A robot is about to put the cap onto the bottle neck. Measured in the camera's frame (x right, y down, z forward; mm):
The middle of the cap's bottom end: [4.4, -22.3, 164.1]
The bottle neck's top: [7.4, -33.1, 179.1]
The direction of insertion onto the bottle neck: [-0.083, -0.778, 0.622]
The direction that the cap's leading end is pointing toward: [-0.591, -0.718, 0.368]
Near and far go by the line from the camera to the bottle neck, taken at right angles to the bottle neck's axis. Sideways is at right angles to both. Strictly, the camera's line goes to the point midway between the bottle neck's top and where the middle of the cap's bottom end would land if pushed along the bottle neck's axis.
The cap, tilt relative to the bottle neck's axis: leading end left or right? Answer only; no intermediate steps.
left
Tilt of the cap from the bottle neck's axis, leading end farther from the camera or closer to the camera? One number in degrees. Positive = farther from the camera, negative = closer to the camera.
-16
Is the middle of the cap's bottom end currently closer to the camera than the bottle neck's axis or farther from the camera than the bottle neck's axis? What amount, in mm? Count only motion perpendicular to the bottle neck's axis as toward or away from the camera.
closer, 5.5 mm
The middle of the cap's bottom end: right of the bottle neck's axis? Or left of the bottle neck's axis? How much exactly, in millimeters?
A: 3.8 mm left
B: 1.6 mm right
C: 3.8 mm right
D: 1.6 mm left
A
